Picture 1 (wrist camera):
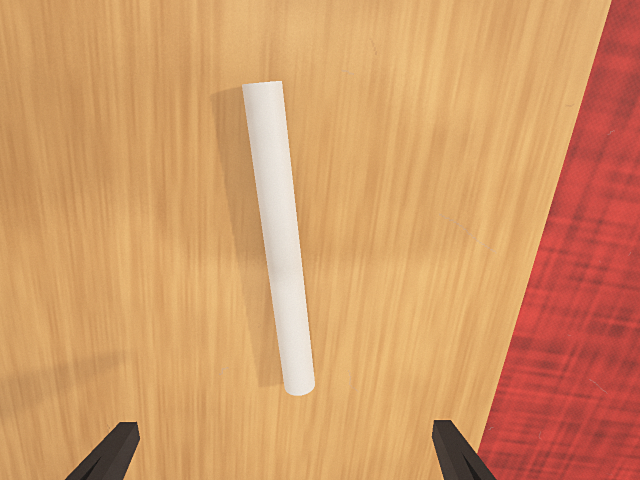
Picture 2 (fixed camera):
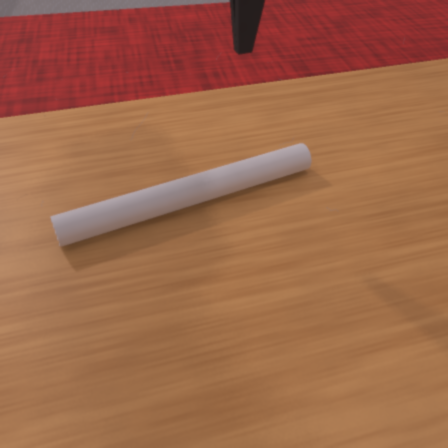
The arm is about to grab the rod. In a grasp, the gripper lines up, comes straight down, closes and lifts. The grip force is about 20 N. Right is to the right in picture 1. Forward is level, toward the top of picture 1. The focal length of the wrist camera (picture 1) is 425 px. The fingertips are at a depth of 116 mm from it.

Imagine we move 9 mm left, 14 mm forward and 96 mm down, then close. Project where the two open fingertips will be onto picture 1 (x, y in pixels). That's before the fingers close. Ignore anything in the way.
(193, 250) and (363, 250)

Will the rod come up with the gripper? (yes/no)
yes

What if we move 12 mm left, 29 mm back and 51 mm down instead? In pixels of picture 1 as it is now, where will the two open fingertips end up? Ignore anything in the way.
(167, 388) and (363, 387)

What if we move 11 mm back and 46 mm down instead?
(189, 360) and (398, 359)

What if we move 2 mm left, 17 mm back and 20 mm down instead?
(163, 423) and (405, 422)
